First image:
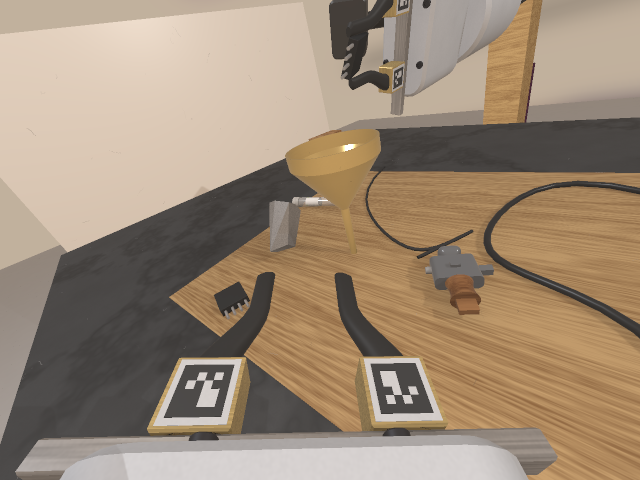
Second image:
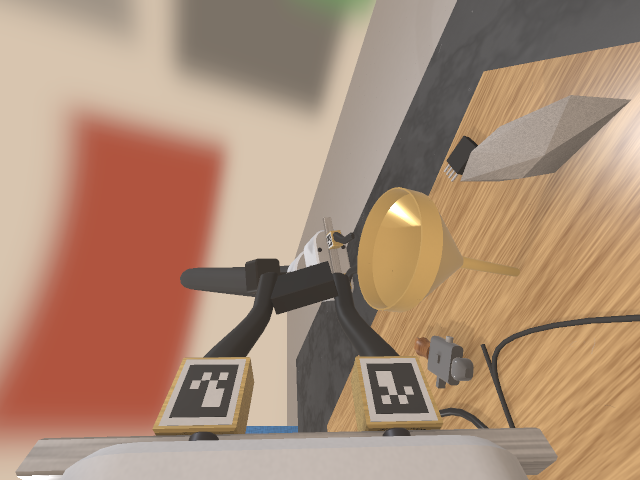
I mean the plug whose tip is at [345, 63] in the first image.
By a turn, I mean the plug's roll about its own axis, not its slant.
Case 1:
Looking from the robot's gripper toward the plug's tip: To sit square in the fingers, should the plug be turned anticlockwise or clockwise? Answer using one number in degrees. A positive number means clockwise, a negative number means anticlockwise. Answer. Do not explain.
18
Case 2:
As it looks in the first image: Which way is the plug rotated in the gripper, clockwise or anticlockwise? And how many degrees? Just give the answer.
18 deg clockwise
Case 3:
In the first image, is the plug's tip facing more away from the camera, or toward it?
toward
